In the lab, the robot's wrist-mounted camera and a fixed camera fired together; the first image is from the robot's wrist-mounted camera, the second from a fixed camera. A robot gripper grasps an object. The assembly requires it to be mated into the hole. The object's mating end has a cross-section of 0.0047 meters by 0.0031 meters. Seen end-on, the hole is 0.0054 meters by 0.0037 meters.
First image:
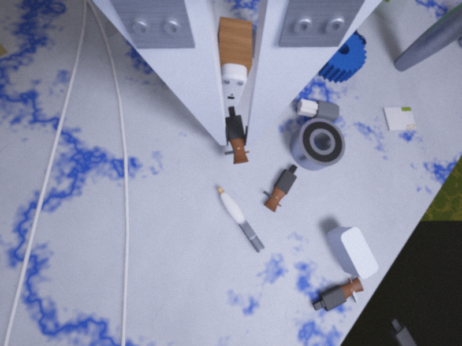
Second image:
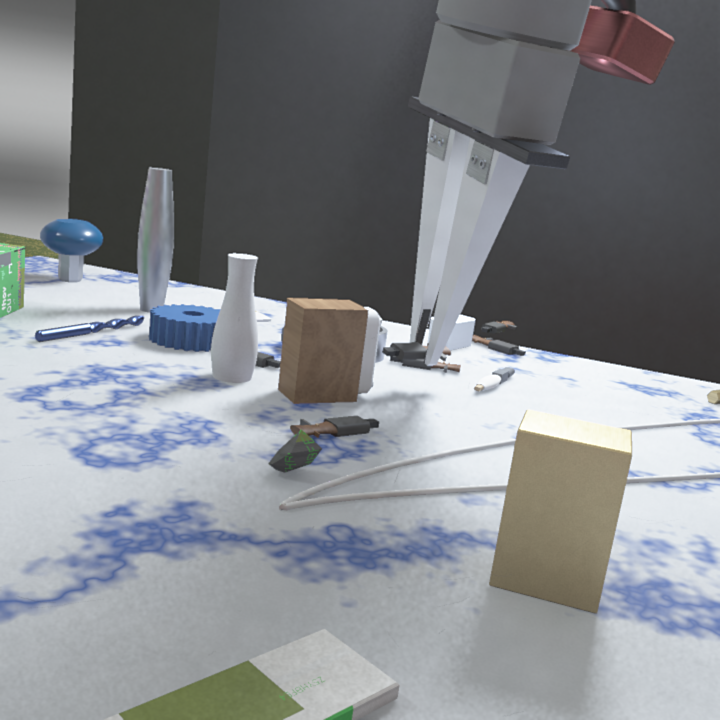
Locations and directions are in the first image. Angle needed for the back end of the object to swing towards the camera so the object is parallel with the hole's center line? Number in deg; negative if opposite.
3
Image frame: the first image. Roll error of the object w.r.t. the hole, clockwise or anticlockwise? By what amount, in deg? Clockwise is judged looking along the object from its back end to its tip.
Can't tell exactly from this view: somewhere between 16° clockwise and 23° anticlockwise. A closer look or another angle would help.
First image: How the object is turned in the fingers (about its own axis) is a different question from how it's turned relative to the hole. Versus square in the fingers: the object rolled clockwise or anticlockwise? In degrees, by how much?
Can't tell exactly from this view: somewhere between 23° clockwise and 16° anticlockwise. I'd look again from closer, or from another side.
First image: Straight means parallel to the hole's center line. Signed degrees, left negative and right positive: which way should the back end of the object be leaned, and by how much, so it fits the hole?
-10°
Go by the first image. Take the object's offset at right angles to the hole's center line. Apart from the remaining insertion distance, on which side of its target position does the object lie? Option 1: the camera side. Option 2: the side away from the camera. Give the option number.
1
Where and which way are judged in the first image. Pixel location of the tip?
(231,107)
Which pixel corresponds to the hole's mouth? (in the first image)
(230,97)
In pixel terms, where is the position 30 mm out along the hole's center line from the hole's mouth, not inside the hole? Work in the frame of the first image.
(230,133)
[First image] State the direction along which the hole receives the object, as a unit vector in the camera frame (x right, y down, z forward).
[0.01, -0.98, 0.21]
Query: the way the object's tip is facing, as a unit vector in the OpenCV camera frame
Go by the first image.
[-0.17, -0.97, 0.16]
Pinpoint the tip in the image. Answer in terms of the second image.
(384,351)
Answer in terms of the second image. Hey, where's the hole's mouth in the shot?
(367,356)
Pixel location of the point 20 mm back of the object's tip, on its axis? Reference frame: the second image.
(413,350)
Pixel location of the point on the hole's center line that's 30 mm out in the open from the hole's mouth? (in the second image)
(416,356)
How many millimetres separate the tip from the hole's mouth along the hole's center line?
9.8 mm
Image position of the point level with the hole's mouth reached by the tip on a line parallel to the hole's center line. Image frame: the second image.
(368,351)
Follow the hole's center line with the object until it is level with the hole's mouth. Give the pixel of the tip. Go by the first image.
(231,95)
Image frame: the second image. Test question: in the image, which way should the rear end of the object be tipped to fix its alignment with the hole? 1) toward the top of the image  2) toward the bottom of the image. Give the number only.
2
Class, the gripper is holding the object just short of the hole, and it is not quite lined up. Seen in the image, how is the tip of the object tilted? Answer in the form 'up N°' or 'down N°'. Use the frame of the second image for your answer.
down 2°
